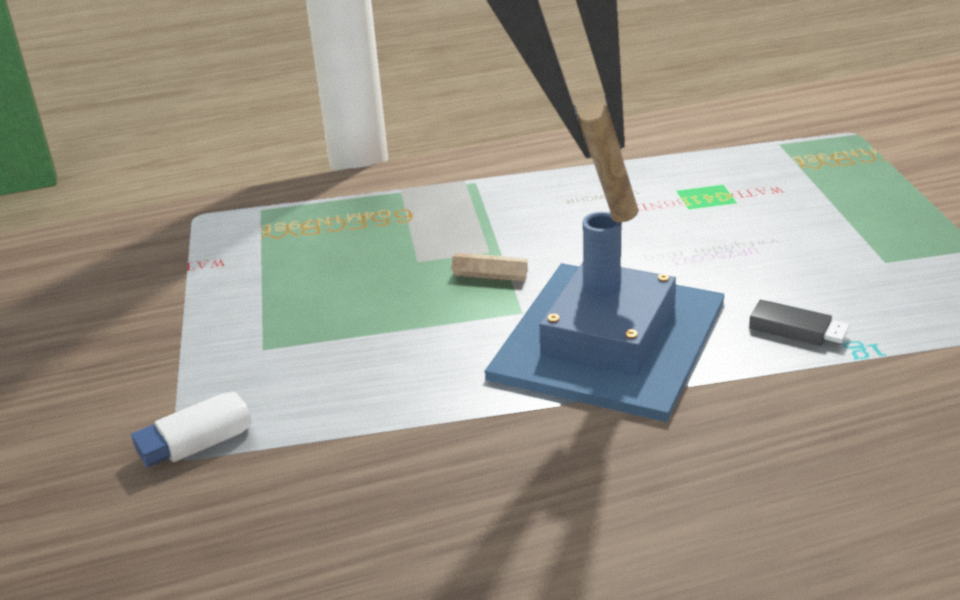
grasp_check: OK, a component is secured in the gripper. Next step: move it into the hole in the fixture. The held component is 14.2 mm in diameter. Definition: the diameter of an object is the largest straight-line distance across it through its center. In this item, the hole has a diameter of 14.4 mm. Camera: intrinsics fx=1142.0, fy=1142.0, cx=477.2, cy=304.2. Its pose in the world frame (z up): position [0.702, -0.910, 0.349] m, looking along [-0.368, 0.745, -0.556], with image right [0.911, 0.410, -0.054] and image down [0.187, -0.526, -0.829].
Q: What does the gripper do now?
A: Swing the component's upper end 14.7° right and 10.6° farther from the camera, pivoting on its bottom. Shift the component 11.5 mm left and 3.3 mm closer to the camera. Then slide it straight in.
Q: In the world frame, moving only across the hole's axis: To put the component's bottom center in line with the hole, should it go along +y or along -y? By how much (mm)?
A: -y, 6.7 mm
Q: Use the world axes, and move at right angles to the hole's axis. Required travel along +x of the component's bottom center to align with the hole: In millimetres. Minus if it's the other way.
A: -9.9
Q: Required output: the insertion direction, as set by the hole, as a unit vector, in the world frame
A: [0.00, 0.00, -1.00]
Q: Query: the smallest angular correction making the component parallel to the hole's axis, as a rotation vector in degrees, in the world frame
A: [-15, 11, 0]
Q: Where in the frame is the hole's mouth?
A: (602, 221)
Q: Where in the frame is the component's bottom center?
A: (625, 214)
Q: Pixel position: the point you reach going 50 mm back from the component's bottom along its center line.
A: (600, 135)
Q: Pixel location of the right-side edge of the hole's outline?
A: (616, 221)
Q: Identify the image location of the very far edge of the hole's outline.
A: (602, 213)
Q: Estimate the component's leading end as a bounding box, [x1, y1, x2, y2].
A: [613, 205, 637, 222]
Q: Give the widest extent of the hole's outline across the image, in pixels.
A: 29 px
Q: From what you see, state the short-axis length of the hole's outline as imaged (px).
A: 14 px
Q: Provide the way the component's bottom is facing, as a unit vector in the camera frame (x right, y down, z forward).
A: [0.32, 0.69, 0.65]
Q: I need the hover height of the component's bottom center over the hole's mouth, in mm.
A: 2.1 mm
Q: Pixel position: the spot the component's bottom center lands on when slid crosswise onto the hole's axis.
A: (602, 217)
